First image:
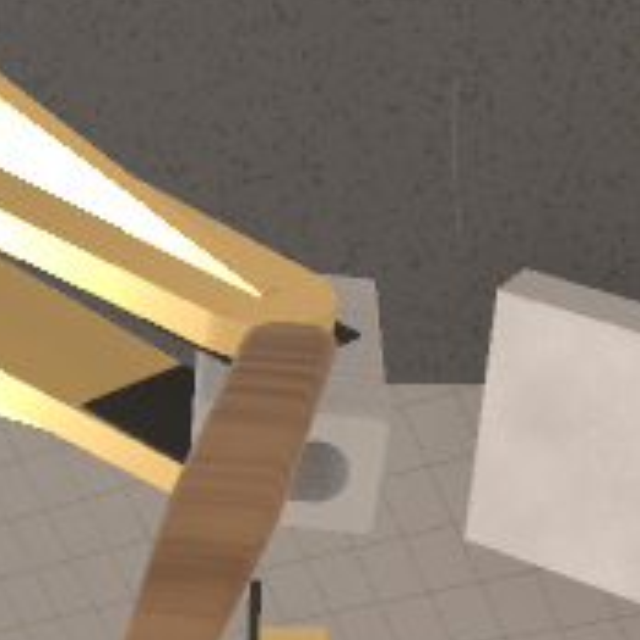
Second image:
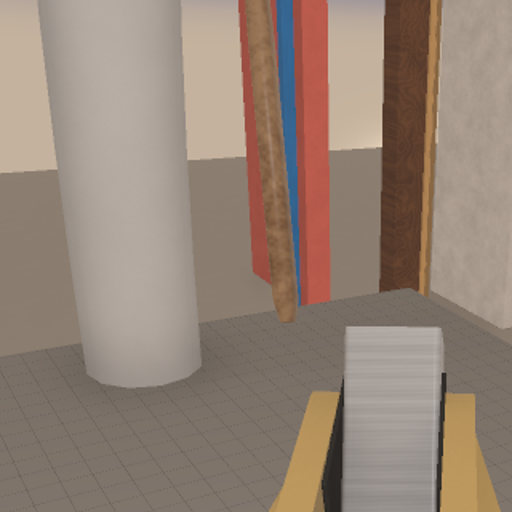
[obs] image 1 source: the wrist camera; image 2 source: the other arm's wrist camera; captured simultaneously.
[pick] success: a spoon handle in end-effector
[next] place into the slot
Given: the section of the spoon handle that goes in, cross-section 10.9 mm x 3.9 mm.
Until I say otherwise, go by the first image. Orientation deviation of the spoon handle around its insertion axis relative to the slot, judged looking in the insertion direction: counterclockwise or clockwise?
counterclockwise
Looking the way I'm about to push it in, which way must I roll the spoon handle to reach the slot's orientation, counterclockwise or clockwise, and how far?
Clockwise, 5°.
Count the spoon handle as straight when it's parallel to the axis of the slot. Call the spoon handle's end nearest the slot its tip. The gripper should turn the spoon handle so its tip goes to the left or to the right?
So the tip goes to the left.
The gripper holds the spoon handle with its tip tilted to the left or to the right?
The tip is tilted to the right.
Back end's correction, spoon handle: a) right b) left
a
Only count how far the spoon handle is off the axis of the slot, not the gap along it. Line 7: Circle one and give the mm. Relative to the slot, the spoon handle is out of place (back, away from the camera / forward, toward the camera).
Forward, toward the camera, 19.8 mm
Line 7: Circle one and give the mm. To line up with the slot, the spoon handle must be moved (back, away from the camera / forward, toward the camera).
Back, away from the camera, 19.8 mm
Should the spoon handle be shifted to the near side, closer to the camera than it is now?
No
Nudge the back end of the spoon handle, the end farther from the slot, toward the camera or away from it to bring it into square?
Away from it
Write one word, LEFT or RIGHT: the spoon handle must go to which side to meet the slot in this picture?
LEFT
